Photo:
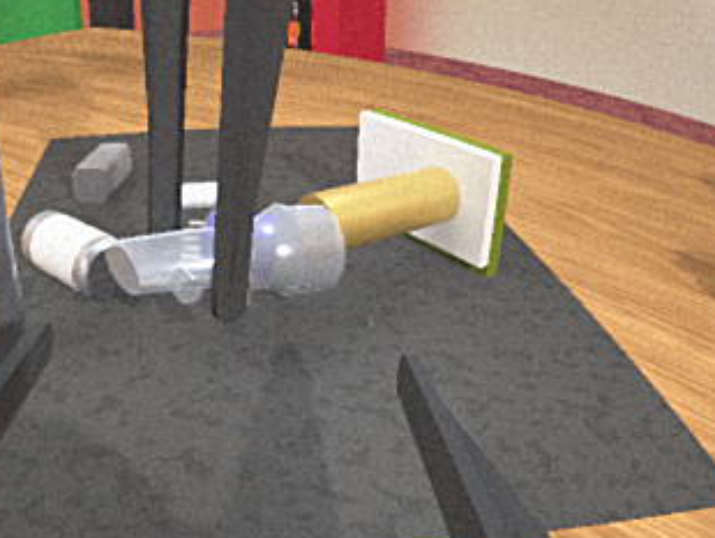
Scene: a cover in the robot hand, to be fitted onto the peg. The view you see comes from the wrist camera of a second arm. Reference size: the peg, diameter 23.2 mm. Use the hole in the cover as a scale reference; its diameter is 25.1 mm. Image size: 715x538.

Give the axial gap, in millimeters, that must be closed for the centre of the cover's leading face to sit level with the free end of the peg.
10.6 mm
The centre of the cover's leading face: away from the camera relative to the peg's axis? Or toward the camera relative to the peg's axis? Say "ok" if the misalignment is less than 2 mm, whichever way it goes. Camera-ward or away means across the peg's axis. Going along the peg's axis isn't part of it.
Toward
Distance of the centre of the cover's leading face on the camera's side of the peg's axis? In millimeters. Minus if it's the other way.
13.7
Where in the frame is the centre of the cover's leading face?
[320, 248]
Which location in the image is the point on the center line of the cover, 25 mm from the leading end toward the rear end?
[255, 253]
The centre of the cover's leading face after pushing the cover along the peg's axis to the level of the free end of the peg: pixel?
[343, 241]
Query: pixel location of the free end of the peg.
[315, 226]
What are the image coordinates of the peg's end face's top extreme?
[306, 195]
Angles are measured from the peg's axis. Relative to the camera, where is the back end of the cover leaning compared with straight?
Away from the camera
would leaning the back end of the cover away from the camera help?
no
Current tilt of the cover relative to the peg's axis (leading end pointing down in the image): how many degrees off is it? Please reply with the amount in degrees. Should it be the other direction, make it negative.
9
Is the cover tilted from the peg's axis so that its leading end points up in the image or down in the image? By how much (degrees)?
9° down
